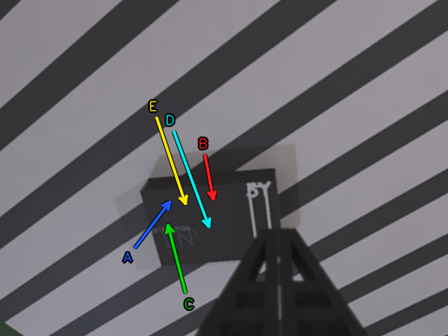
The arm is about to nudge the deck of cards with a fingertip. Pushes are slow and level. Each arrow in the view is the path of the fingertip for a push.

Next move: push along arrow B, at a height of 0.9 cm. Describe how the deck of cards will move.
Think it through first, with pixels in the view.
The push goes from (205, 155) to (213, 198).
In the view, it goes mostly down.
The center of mass is at (216, 218).
The push's line passes through the center of mass.
Pushing down, through the center of mass, slides it with almost no turn.
Answer: It slides along with almost no turn.
